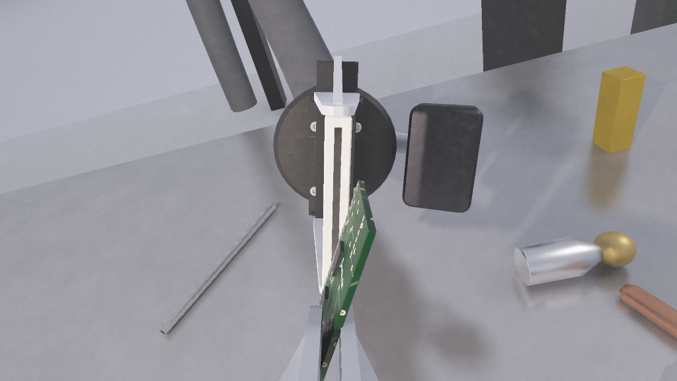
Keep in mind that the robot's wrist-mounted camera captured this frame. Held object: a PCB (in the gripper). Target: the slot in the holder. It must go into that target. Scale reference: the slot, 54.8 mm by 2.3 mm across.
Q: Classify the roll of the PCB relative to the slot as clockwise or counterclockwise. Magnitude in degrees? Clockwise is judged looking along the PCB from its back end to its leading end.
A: clockwise, 15 deg
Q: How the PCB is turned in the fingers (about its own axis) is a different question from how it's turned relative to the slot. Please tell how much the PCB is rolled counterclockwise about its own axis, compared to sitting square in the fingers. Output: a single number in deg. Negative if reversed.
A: -15
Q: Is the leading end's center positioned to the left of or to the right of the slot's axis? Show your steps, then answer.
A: Leading end at x=333, y=264, slot at x=336, y=214
Gap along the axis ≈ 11.7 mm
Pushed straight in, it lands at x=333, y=247
Its miss has a component of 2.6 px left
Scale that way ≈ 3.12 px/mm
Offset = 2.6 / 3.12 = 0.8 mm
Final answer: left
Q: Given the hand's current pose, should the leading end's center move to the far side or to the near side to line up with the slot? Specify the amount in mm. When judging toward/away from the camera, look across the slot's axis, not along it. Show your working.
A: Leading end at x=333, y=264, slot at x=336, y=214
Gap along the axis ≈ 11.7 mm
Pushed straight in, it lands at x=333, y=247
Its miss has a component of 33.0 px to the far side
Scale that way ≈ 2.88 px/mm
Offset = 33.0 / 2.88 = 11.5 mm
Final answer: near side, 11.5 mm
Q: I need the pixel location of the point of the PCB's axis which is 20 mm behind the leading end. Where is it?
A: x=332, y=304
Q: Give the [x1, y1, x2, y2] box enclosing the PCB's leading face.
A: [307, 181, 363, 337]
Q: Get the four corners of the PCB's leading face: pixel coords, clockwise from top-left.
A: x=357, y=181, x=363, y=183, x=312, y=337, x=307, y=336
